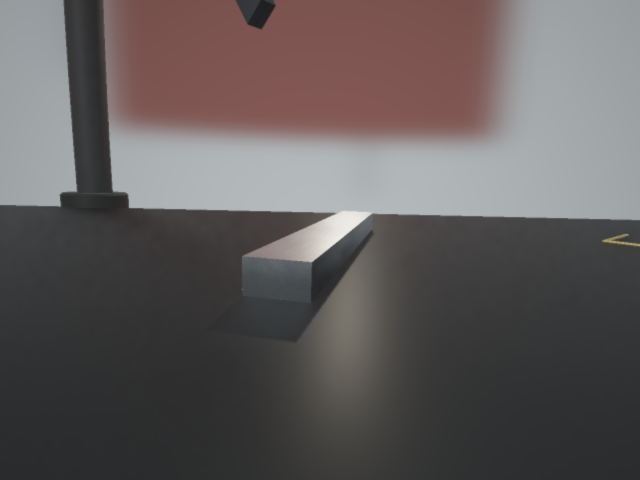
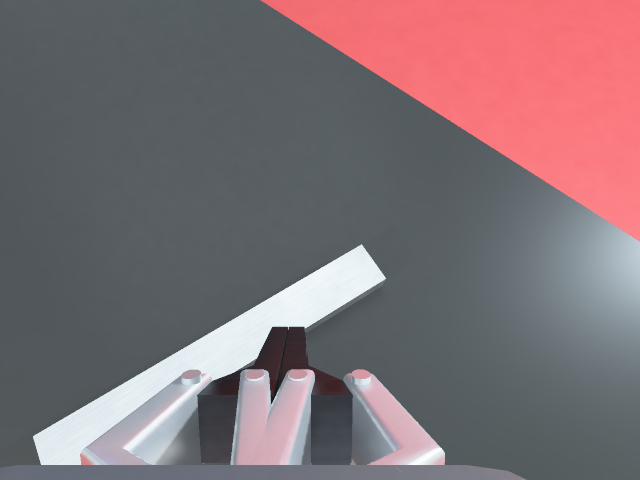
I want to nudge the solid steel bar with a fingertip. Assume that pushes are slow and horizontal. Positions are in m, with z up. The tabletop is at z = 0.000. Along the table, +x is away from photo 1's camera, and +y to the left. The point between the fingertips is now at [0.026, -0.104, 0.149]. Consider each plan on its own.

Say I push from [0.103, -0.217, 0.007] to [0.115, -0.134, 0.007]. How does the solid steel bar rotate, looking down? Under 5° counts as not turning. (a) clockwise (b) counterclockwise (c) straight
b

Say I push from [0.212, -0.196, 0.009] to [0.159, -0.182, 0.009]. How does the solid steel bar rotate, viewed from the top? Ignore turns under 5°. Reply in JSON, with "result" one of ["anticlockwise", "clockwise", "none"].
{"result": "none"}

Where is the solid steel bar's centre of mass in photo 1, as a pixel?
[334, 237]
